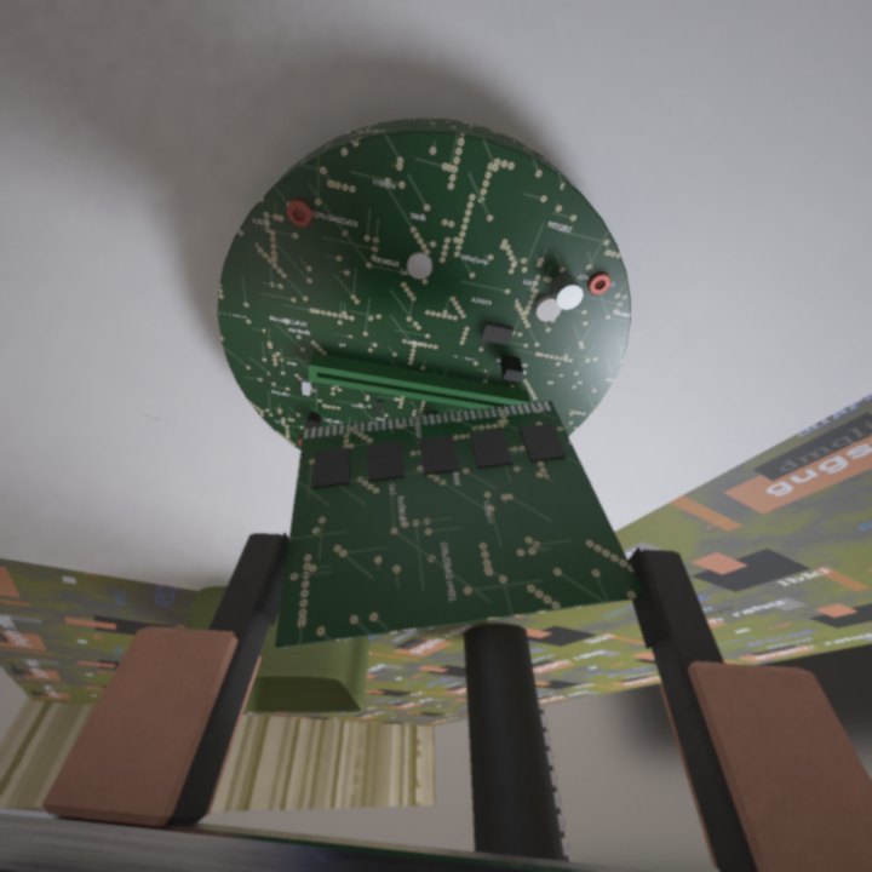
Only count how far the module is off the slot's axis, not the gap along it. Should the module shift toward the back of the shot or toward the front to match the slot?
Toward the back
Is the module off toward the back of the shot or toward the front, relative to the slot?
Toward the front
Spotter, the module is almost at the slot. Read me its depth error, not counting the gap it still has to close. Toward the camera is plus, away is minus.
+10 mm
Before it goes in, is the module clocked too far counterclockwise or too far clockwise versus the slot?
counterclockwise
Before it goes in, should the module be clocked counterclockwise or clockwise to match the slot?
clockwise
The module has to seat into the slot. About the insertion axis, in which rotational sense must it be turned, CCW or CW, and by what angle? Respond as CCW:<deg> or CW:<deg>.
CW:15
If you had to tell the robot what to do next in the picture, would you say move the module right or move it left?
I'd say move it left.
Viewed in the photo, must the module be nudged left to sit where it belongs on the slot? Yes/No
Yes
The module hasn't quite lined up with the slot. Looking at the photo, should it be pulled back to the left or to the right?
It should be pulled back to the left.
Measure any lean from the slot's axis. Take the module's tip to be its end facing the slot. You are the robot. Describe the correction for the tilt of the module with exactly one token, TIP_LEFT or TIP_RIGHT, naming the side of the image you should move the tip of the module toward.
TIP_RIGHT
